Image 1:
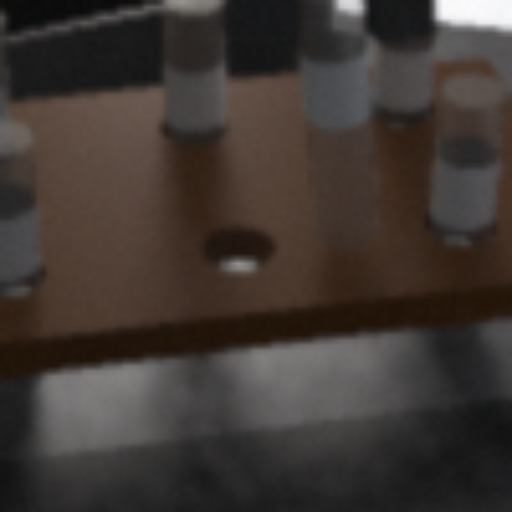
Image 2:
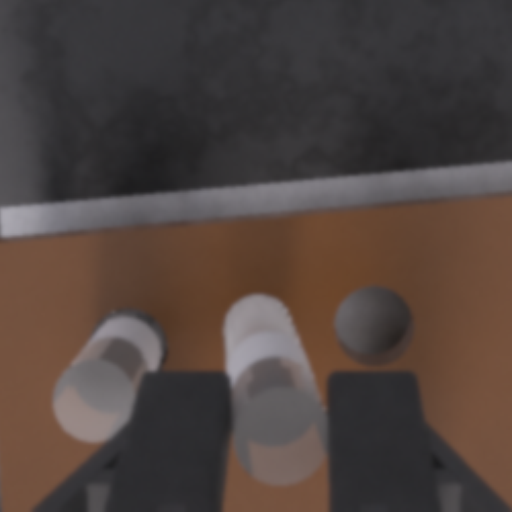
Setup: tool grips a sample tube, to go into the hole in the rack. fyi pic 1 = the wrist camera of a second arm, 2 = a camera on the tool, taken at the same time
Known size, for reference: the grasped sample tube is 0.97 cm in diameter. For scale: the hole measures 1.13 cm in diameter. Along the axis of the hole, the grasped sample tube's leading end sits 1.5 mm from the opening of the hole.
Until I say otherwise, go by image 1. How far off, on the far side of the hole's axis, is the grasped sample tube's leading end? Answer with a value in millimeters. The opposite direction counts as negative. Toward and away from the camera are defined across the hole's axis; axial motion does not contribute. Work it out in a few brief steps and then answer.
Image 1: tip at (346, 233), hole at (238, 247)
Image 2: tip at (258, 328), hole at (374, 326)
Let g be the gap along the axis, d the offset away from image 1's camera, and s the offset to the right in image 1
s ≈ 16.1 mm
In image 1 it looks 2.3 mm out along the axis: 0.82 g + 0.57 d - 0.02 s = 2.3
In image 2 it looks -4.0 mm out along the axis: 0.23 g + 0.89 d - 0.4 s = -4.0
Solving: g = 1.6 mm, d = 2.3 mm
Answer: 2.3
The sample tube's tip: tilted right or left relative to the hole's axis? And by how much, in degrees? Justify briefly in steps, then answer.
Tip at (346, 233)
30 mm back along its center line: (334, 61)
If it were straight, that would be at (355, 61)
The difference has a component of 21.3 px left
At about 7.03 px/mm, that's 21.3 / 7.03 = 3.0 mm
Its tail end leans asin(3.0 / 30) = 6° that way, so its tip points right
Answer: right, 6°
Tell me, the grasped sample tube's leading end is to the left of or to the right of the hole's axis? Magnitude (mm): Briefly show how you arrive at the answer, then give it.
Tip at (346, 233), hole at (238, 247)
Gap along the axis ≈ 1.5 mm
Pushed straight in, it lands at (346, 242)
Its miss has a component of 107.5 px right
Scale that way ≈ 6.66 px/mm
Offset = 107.5 / 6.66 = 16.1 mm
Answer: right, 16.1 mm
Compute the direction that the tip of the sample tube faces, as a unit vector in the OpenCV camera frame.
[0.08, 0.74, 0.66]
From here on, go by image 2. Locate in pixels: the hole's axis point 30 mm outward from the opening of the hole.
(391, 388)
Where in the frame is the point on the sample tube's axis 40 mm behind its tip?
(279, 425)
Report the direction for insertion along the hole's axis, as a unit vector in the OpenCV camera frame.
[0.00, 0.05, 1.00]
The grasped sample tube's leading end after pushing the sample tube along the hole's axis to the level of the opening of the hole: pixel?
(258, 325)
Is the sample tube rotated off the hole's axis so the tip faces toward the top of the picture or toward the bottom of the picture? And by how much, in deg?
up, 1°
